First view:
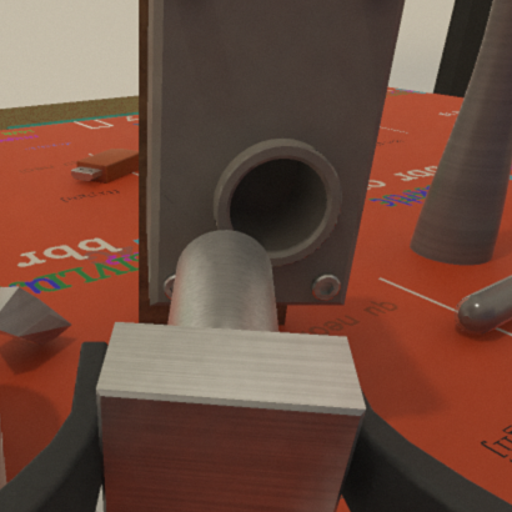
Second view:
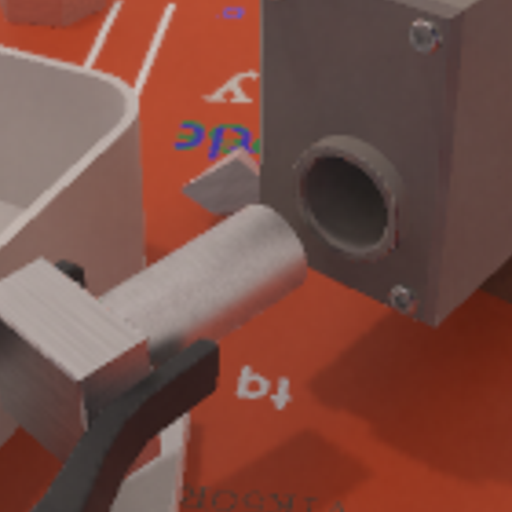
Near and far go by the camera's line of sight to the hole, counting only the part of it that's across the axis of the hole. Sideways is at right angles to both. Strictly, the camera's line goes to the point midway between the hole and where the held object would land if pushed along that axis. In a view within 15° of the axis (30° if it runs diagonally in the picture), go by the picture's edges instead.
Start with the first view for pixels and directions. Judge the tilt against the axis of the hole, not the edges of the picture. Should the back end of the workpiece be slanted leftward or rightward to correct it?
It should be slanted rightward.
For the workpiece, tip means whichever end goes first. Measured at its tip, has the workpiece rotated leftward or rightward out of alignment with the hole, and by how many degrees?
Rightward, 9°
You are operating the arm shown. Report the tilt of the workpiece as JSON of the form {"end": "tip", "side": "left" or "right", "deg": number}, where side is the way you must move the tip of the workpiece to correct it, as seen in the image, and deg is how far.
{"end": "tip", "side": "left", "deg": 9}
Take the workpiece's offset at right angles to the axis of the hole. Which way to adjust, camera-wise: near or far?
Near.
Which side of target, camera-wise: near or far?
Far.
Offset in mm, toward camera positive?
-4 mm
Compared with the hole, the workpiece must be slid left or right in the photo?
Right
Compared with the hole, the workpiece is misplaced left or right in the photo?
Left
